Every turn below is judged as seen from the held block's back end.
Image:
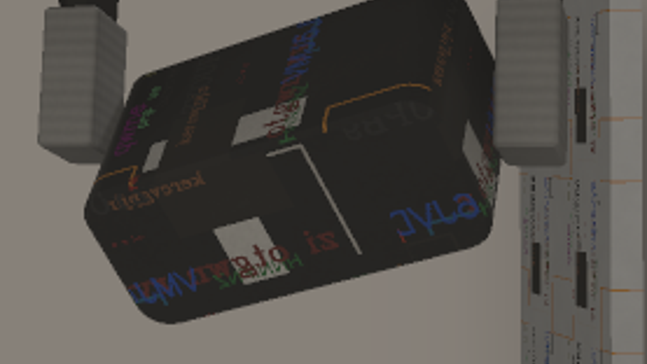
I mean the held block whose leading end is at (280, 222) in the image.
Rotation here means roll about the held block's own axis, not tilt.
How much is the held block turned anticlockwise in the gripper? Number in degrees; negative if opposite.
-19
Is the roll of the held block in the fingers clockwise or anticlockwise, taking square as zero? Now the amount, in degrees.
Clockwise, 19°
